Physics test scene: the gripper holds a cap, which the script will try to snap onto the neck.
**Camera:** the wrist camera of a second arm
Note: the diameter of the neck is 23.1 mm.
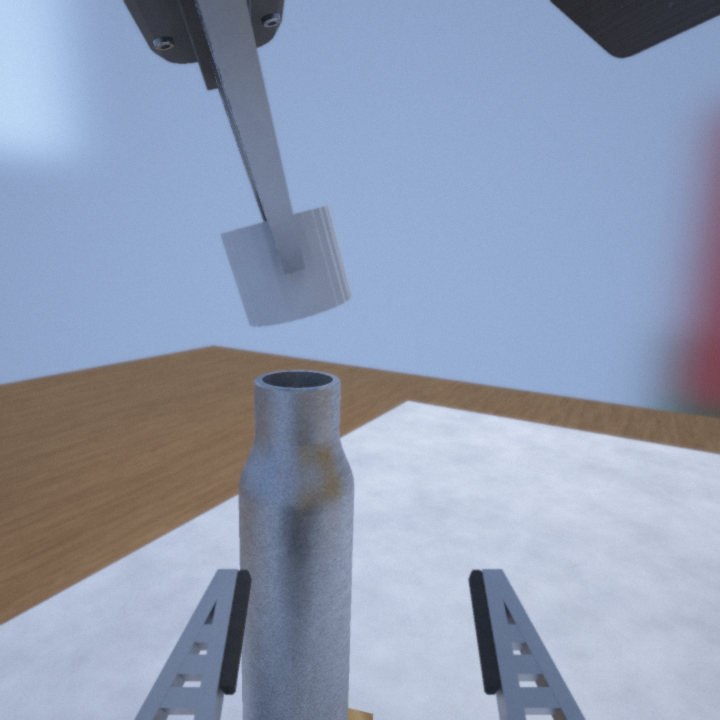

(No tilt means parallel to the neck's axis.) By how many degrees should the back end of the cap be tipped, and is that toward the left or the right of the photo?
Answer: 16°, toward the right.

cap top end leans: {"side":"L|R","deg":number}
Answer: {"side":"L","deg":16}

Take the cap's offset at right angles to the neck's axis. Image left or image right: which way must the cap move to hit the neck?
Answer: Image left

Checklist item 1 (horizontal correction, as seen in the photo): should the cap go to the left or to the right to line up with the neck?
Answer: Left

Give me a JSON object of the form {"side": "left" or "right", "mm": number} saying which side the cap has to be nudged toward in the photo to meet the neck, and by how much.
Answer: {"side": "left", "mm": 0.7}

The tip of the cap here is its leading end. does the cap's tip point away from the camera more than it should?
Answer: yes

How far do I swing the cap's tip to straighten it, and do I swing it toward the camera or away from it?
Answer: 3°, toward the camera

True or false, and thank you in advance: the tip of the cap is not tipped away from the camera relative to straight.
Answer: False
